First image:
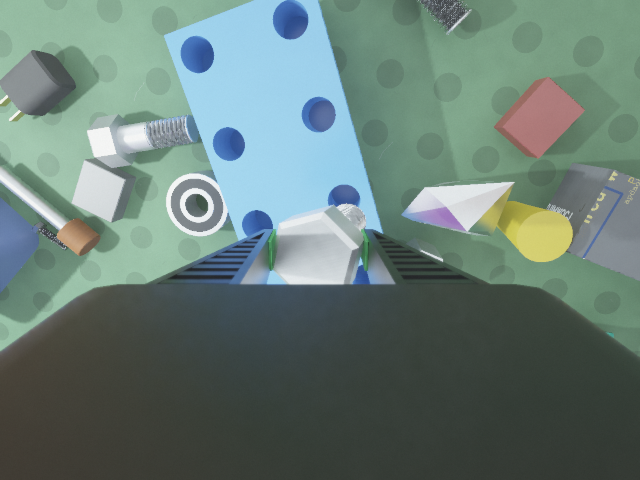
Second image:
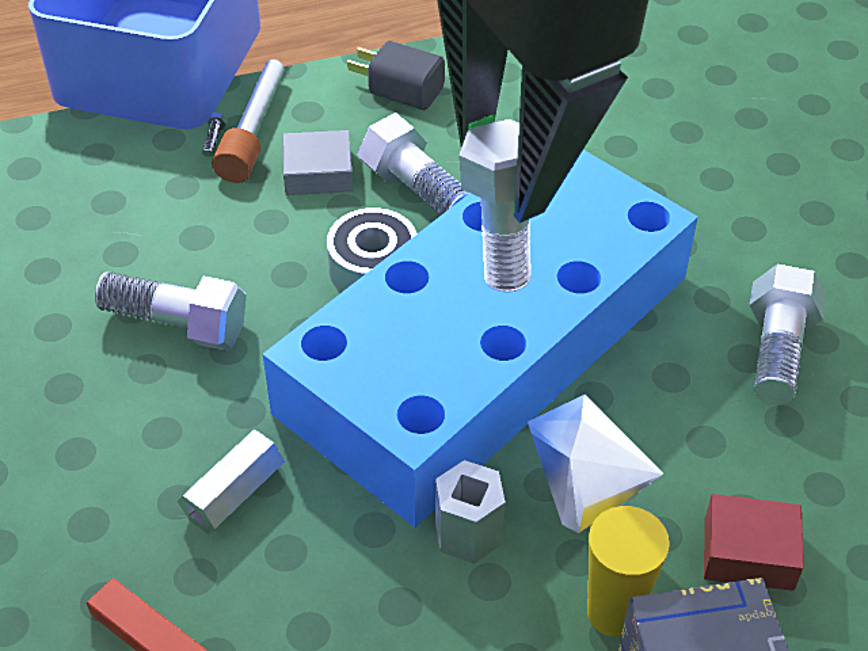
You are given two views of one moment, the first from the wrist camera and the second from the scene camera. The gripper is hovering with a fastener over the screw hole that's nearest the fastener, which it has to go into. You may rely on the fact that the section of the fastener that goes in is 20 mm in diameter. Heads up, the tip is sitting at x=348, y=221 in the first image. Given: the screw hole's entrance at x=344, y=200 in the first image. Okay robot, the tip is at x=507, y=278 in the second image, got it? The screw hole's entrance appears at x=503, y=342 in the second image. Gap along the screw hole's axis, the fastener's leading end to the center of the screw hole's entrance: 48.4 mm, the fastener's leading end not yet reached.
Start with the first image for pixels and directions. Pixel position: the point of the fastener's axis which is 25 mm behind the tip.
x=338, y=232
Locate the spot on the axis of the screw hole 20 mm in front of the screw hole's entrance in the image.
x=342, y=206
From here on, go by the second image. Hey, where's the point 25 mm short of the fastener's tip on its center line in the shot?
x=506, y=231
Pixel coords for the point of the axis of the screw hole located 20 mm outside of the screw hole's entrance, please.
x=505, y=313
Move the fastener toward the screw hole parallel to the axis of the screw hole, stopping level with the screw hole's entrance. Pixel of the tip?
x=503, y=351
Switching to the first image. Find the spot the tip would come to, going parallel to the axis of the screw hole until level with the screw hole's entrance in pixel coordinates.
x=350, y=204
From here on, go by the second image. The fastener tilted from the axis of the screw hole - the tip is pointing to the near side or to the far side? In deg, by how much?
8° to the near side
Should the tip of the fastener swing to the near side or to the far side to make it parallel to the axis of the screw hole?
far side
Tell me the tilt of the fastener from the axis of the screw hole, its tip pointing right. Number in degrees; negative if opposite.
5
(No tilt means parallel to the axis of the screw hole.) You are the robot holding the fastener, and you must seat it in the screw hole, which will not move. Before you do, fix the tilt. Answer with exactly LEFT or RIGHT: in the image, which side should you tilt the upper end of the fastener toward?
RIGHT
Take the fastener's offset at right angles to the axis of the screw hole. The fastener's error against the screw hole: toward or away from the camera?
Toward
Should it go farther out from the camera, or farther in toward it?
Farther out from the camera, 5 mm.
